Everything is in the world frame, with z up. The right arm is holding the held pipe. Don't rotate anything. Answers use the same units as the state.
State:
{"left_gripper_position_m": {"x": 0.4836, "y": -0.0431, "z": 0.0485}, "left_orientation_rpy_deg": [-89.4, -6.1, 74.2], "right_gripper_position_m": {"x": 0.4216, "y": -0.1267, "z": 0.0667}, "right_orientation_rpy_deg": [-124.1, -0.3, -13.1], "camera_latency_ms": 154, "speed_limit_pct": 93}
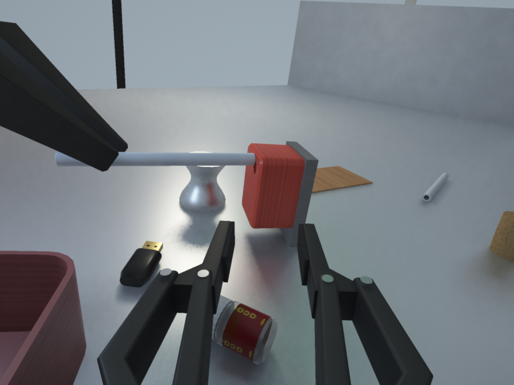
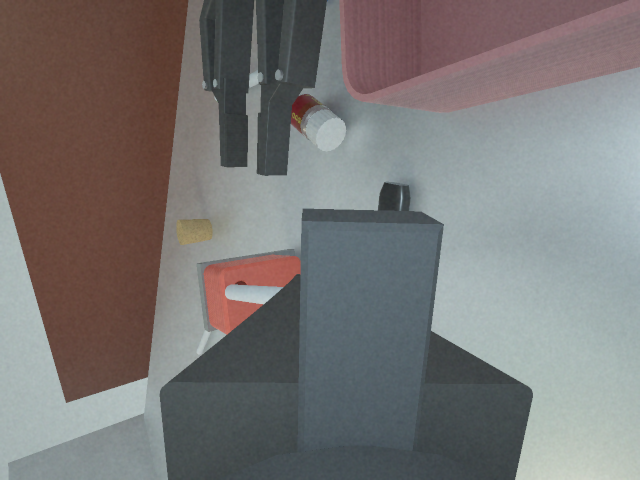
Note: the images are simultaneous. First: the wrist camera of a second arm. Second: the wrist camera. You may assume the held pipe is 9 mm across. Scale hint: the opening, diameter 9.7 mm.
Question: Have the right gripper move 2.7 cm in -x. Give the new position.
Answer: {"x": 0.3946, "y": -0.1267, "z": 0.0667}

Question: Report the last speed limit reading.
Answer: 93%
